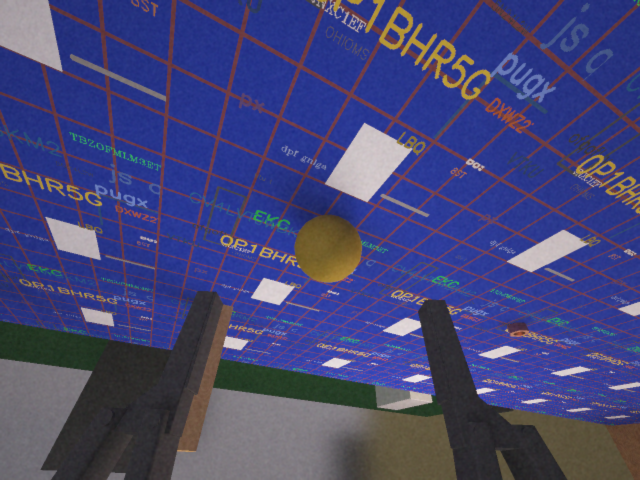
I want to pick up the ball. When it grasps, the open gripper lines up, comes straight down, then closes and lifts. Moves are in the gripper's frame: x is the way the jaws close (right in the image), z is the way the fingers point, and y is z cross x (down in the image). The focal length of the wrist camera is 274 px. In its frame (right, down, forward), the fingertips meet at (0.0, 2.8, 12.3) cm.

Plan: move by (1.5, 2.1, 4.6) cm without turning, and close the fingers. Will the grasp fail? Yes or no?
No

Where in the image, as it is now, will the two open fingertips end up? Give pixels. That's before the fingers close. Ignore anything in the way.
(273, 248) and (420, 254)

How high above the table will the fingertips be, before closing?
1.9 cm

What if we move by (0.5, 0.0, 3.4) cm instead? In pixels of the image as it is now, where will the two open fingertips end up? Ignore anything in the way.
(246, 240) and (416, 246)

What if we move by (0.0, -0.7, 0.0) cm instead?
(216, 290) and (426, 298)

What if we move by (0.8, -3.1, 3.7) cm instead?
(242, 190) and (442, 197)

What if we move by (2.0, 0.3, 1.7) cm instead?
(271, 271) and (453, 278)
